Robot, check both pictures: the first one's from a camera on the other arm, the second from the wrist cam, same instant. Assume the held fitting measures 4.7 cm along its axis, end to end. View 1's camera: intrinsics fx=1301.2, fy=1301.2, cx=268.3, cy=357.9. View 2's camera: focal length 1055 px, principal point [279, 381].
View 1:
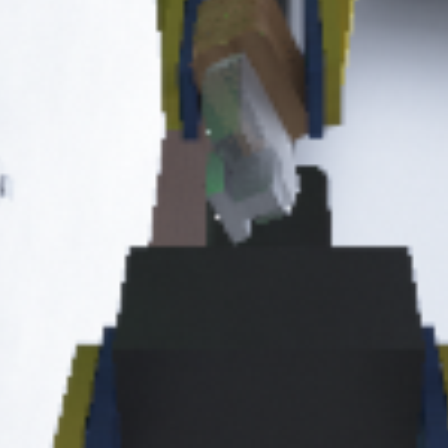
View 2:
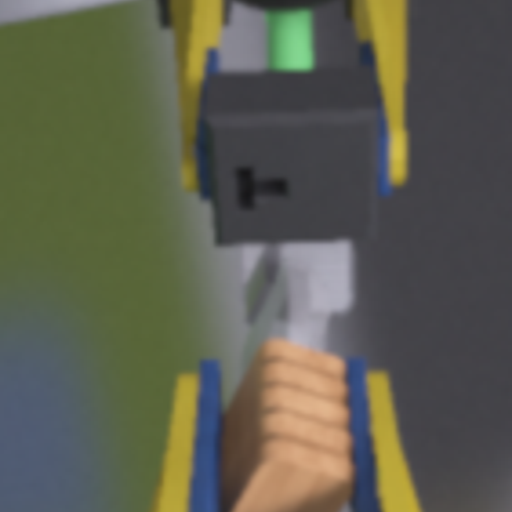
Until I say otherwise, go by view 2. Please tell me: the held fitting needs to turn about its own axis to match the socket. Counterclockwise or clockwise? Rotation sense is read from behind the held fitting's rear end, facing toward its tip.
Counterclockwise

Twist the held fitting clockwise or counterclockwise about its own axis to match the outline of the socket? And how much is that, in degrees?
Counterclockwise, 25°

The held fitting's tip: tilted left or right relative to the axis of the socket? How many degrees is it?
0°

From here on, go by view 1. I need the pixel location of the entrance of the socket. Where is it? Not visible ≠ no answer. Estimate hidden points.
[217, 329]

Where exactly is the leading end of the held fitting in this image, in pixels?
[248, 208]

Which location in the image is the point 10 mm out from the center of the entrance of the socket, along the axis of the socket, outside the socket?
[220, 273]

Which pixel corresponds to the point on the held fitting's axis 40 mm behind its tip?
[252, 57]

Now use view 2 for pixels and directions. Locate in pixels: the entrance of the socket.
[261, 190]

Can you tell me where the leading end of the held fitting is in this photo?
[280, 270]

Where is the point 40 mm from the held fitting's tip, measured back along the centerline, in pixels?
[282, 469]

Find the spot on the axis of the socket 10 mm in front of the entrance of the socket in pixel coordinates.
[260, 223]

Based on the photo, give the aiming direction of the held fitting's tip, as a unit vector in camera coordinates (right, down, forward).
[-0.01, -0.63, 0.77]

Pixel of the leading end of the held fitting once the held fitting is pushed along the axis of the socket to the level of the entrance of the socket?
[279, 189]

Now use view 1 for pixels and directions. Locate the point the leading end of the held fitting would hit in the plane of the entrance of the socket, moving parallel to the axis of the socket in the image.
[245, 328]

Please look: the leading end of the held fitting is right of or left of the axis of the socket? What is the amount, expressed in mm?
Right, 2.8 mm

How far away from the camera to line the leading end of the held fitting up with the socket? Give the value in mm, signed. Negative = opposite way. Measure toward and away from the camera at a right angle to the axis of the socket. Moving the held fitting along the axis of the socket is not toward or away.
+0.2
